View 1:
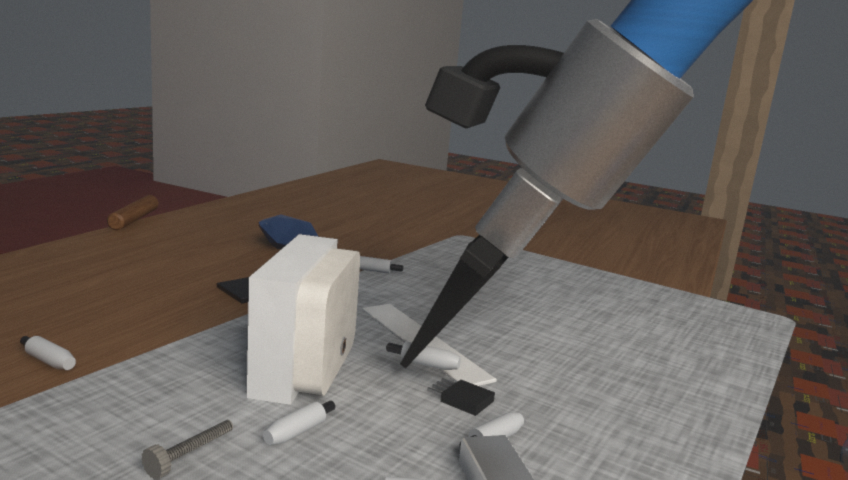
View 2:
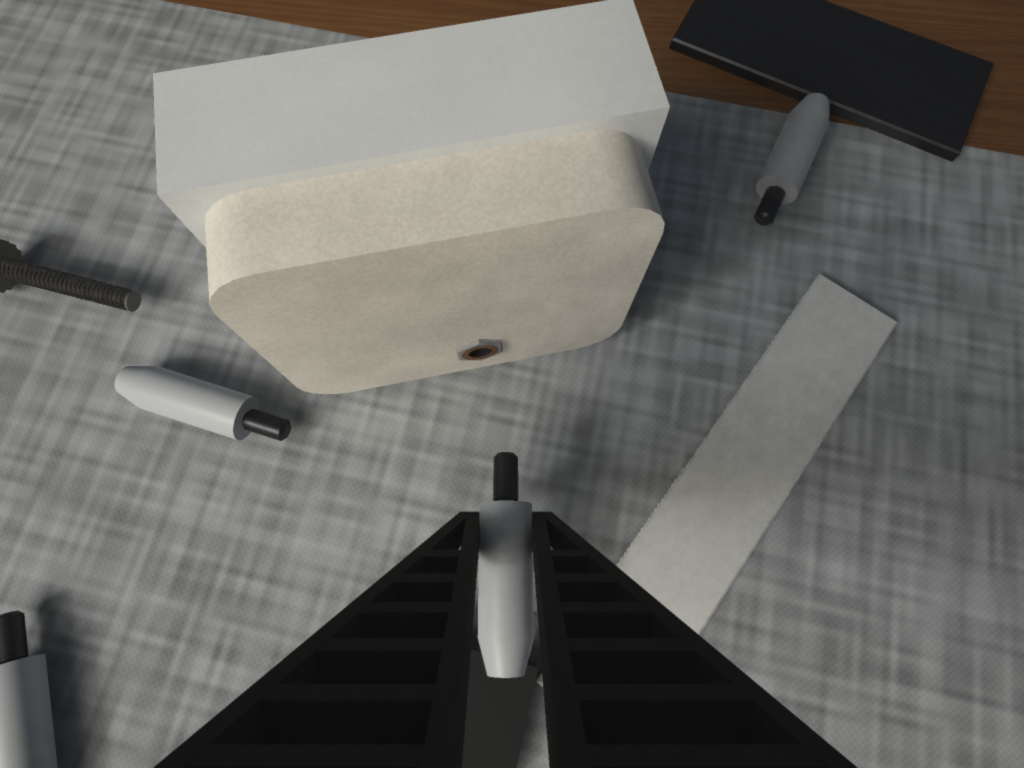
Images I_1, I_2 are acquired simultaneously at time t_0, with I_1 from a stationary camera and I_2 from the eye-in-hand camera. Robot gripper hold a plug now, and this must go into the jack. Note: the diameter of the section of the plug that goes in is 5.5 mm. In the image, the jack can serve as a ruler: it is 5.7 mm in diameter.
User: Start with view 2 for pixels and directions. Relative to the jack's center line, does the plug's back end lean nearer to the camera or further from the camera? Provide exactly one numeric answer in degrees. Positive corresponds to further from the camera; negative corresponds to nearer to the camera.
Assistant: -1
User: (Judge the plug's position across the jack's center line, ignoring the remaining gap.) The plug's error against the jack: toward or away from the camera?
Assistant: Toward
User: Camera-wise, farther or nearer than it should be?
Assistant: Nearer
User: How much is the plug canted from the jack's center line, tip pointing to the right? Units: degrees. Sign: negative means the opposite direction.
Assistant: 11
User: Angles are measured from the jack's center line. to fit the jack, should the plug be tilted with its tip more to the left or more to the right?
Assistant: left
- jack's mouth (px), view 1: [344, 346]
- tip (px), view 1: [387, 346]
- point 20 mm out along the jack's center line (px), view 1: [376, 350]
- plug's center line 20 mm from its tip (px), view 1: [418, 353]
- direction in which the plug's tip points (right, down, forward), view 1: [-0.94, -0.17, 0.29]
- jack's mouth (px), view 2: [480, 352]
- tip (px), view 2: [505, 453]
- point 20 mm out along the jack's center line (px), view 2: [496, 432]
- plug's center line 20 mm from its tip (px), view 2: [505, 546]
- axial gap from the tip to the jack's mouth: 25.8 mm
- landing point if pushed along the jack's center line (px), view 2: [484, 347]
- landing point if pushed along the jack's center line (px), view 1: [344, 340]
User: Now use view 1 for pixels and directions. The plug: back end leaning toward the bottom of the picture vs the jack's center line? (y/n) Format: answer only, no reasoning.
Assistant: yes
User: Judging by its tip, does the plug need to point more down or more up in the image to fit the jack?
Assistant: down
